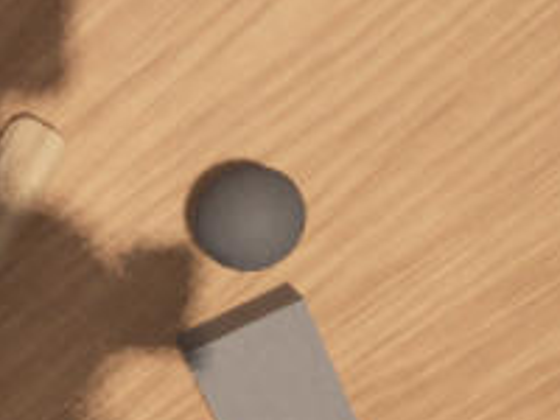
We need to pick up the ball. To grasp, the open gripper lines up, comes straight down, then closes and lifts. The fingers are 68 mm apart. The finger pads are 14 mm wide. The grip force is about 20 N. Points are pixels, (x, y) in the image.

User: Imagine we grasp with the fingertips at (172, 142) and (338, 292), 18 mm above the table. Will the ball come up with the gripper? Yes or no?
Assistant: Yes
